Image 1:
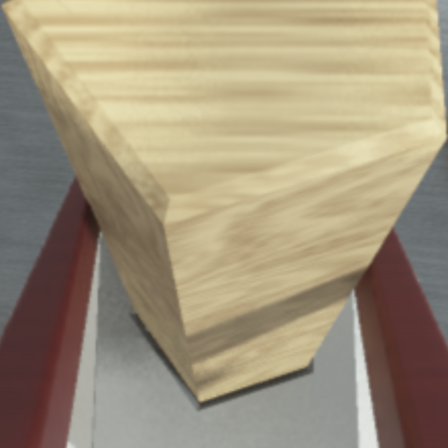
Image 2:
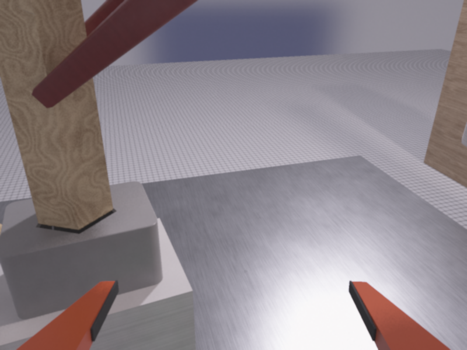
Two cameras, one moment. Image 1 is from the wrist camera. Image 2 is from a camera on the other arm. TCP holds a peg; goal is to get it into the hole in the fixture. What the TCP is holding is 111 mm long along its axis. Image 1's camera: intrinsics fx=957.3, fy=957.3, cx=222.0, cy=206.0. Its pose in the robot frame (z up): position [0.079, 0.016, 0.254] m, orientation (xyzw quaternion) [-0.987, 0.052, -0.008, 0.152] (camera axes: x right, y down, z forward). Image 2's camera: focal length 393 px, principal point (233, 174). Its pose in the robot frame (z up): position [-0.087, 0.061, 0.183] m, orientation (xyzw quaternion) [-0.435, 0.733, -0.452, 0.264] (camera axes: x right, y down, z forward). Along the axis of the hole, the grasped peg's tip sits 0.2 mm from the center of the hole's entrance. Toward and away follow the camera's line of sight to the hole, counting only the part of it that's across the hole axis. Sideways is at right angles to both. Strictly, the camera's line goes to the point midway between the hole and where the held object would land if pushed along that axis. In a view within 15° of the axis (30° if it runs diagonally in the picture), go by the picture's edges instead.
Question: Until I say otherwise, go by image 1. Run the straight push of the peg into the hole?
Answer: Yes. It's lined up and straight, so guide it straight in.
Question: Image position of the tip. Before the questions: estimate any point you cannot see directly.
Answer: (229, 312)
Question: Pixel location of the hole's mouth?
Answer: (229, 312)
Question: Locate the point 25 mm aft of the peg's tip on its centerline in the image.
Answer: (230, 280)
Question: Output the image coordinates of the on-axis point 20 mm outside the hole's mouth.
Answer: (230, 288)
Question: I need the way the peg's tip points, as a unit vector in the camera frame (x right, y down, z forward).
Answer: [0.00, 0.30, 0.95]
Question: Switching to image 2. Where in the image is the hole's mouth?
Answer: (76, 212)
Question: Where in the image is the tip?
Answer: (76, 212)
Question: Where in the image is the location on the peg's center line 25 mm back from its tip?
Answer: (66, 163)
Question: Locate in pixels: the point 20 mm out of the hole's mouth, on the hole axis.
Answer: (69, 174)
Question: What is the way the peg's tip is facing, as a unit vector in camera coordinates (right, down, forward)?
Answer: [-0.01, 0.89, 0.45]
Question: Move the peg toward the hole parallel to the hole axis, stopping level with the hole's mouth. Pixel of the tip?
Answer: (76, 212)
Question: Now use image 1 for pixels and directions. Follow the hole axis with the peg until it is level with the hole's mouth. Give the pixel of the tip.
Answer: (229, 312)
